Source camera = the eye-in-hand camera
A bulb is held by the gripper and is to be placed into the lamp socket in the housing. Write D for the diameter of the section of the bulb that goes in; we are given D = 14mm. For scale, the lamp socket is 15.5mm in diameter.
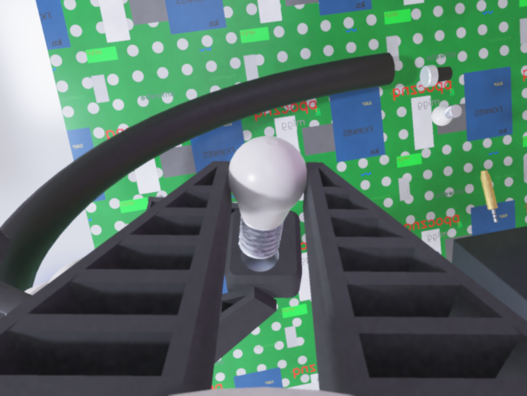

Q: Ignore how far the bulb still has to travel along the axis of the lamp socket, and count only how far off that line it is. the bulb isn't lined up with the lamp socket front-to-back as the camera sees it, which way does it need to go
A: back, away from the camera

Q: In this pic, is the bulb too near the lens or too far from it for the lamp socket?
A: Too near

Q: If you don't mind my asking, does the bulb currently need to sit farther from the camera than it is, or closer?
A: farther

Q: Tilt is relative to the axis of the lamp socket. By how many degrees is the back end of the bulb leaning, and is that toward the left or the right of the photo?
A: 5.7°, toward the right.

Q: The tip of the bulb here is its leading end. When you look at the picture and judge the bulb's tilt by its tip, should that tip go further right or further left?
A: The tip should go further right.

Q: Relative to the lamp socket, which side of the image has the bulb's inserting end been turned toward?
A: Left

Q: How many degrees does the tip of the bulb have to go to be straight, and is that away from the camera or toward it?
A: 12.5°, away from the camera
